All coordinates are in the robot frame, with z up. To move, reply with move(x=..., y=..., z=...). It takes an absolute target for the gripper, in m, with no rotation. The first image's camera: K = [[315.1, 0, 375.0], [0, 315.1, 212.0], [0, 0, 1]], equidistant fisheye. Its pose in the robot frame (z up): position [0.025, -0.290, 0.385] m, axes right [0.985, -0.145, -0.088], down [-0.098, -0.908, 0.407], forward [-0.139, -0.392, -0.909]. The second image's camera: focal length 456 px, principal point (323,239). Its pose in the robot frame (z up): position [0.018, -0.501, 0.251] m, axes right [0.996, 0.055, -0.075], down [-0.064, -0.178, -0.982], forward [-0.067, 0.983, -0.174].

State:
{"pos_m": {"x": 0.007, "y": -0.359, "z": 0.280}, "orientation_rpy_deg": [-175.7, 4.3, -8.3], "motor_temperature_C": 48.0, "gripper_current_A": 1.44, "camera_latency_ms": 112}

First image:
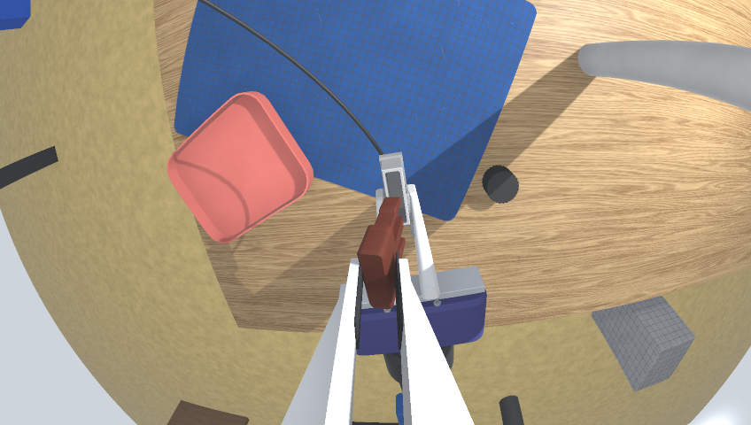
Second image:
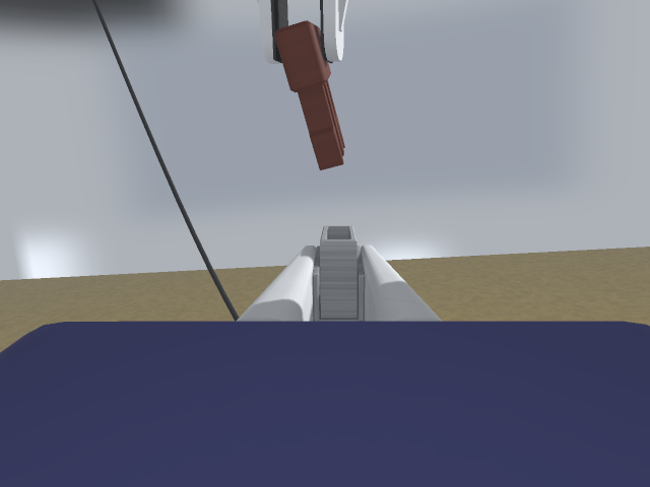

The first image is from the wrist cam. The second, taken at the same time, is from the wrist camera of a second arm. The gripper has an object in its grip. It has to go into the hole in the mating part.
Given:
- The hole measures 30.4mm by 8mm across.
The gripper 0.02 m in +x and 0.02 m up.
move(x=0.027, y=-0.359, z=0.300)
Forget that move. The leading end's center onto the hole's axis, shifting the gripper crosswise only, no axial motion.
move(x=0.008, y=-0.357, z=0.280)
